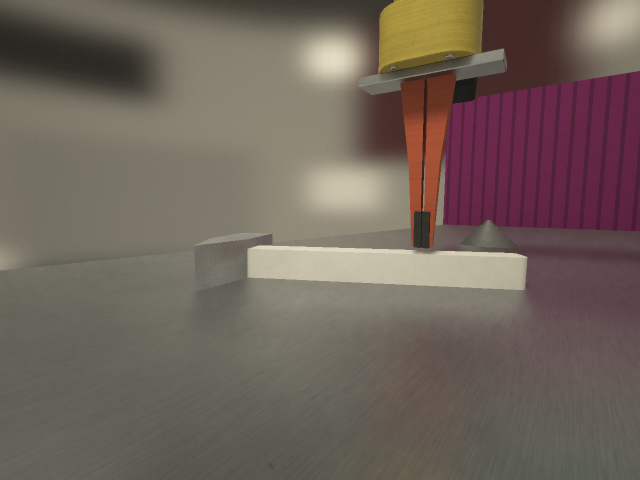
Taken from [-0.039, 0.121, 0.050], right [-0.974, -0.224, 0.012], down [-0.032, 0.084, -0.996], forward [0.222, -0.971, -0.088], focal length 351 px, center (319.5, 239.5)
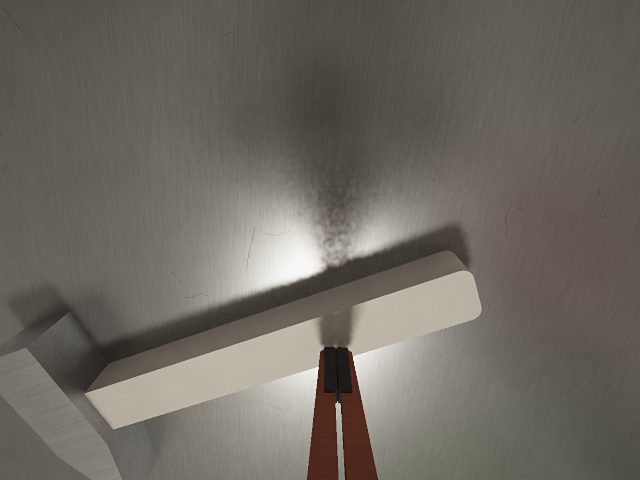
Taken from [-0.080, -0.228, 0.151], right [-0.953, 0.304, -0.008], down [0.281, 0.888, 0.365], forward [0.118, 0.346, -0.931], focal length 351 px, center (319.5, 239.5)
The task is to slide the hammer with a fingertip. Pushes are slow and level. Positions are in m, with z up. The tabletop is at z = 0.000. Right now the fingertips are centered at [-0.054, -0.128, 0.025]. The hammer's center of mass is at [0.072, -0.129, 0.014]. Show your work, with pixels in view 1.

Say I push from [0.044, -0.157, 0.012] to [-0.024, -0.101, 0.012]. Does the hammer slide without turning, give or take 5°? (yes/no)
Center of mass: [251, 255]
Path: [297, 254] to [374, 269]
Looking along the push, its line passes 0.040 m left of the center of mass.
Pushing on the left turns it clockwise.
Answer: no
